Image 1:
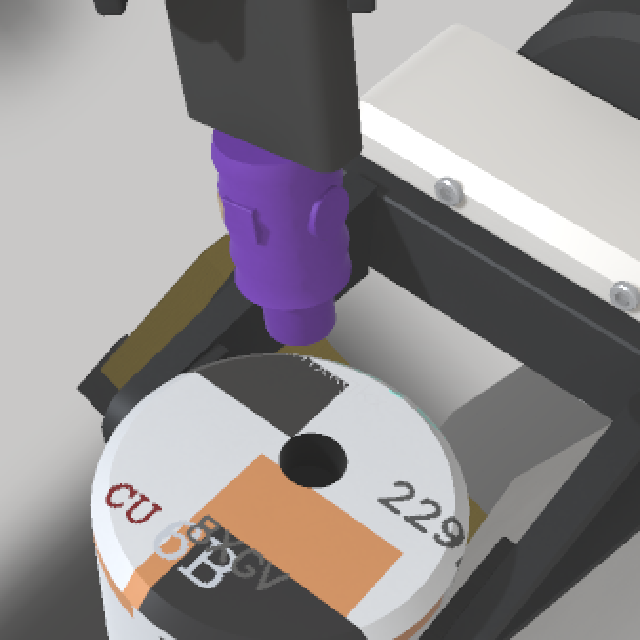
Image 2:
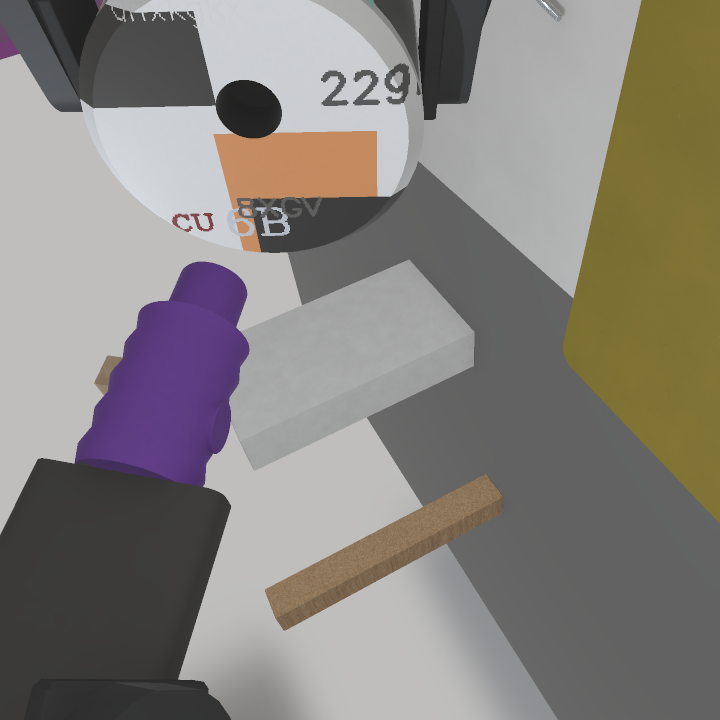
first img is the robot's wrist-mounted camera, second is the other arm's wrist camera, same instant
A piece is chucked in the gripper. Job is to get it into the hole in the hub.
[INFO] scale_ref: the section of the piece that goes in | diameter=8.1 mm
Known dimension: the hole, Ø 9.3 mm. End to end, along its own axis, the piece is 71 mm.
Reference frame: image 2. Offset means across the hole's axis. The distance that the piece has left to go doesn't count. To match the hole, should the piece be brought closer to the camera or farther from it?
Closer
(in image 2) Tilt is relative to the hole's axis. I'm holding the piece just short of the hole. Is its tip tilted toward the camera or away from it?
Toward the camera.
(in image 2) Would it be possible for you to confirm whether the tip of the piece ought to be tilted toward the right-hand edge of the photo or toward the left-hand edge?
It ought to be tilted toward the left-hand edge.
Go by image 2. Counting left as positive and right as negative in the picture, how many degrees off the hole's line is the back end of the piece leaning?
9.4°
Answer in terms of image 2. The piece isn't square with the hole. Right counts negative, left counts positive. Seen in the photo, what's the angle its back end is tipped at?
9.4°
